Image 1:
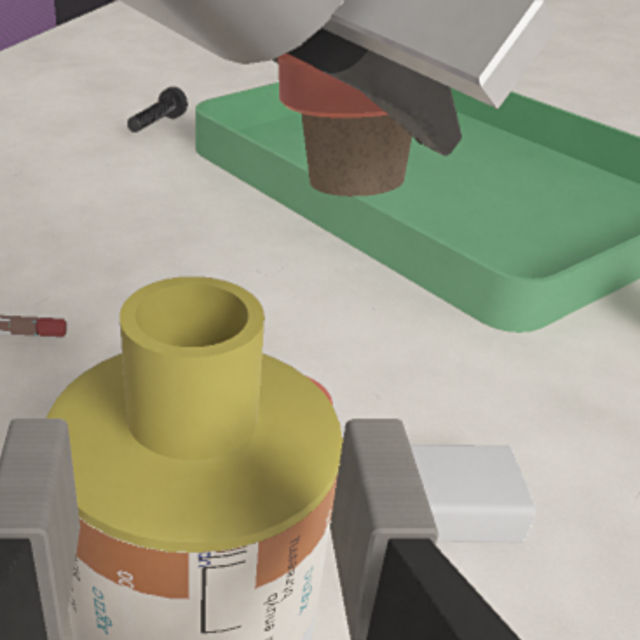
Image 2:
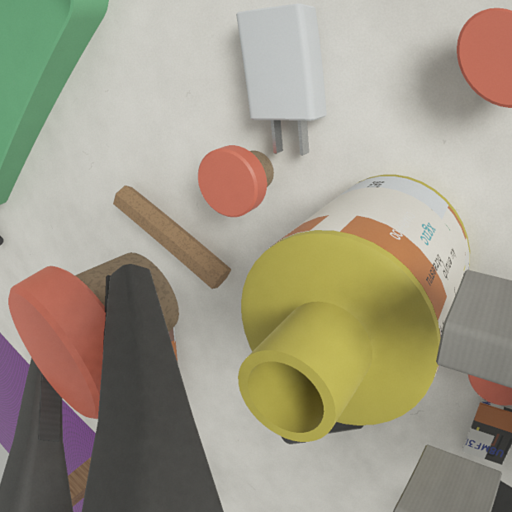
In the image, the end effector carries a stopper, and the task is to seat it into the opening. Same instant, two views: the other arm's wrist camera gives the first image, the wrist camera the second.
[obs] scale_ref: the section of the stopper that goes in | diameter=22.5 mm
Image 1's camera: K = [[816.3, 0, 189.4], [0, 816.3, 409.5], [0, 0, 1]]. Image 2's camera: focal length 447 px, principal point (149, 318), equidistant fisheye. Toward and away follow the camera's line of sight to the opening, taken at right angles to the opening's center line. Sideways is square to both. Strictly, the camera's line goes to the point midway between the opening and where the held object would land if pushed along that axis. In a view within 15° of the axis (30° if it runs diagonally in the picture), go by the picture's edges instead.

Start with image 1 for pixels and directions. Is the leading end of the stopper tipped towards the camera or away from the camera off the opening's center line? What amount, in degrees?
Towards, 6.0°
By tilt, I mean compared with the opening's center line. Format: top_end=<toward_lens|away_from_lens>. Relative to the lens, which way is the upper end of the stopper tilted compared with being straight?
top_end=away_from_lens
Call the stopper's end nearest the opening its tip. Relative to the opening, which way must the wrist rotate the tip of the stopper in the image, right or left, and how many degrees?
Left, 5.5 degrees
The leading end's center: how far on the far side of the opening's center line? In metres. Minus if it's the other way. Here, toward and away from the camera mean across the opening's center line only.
0.0277
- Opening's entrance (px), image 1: (192, 314)
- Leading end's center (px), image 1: (356, 180)
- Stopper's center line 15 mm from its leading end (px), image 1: (358, 106)
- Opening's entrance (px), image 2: (284, 398)
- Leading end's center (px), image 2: (147, 291)
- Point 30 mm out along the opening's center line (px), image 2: (215, 477)
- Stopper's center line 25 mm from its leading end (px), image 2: (55, 352)
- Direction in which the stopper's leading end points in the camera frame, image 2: [0.73, -0.51, 0.45]
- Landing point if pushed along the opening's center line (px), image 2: (195, 260)
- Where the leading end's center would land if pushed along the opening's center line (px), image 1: (346, 254)
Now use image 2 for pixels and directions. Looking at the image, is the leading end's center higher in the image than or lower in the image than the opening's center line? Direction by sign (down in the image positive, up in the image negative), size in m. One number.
-0.0409
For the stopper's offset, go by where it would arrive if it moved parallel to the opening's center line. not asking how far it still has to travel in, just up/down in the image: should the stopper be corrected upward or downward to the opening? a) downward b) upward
a
